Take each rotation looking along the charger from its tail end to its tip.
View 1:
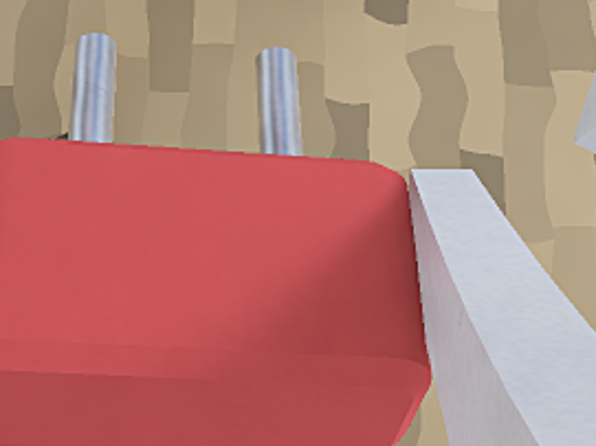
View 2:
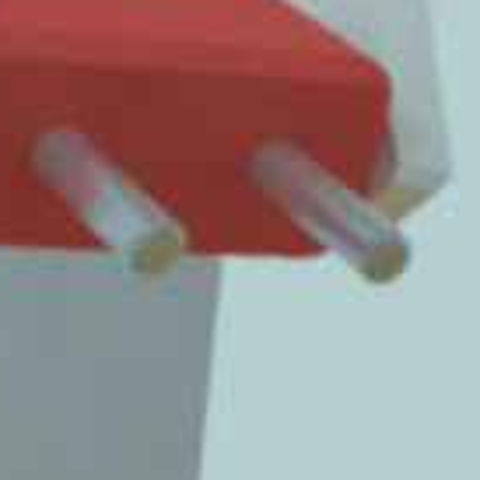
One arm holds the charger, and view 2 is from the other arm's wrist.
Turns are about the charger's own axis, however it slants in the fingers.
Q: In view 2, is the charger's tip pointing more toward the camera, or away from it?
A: toward
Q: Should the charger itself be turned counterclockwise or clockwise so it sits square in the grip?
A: counterclockwise
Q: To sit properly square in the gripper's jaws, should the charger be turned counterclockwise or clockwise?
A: counterclockwise
